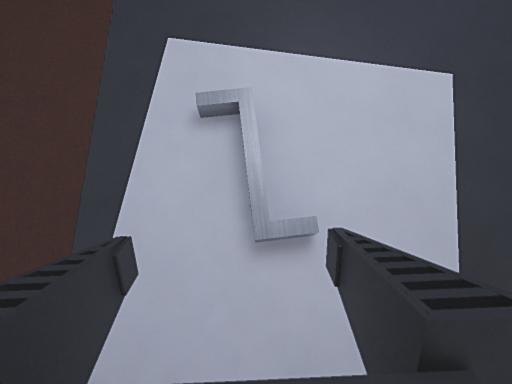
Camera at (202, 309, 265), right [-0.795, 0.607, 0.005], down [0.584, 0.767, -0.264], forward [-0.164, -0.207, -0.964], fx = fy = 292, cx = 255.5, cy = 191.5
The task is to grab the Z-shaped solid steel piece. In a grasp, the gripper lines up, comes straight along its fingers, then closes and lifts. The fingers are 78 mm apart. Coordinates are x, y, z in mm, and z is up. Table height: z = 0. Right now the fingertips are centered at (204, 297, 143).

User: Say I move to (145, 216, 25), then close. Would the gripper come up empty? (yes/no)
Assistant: no
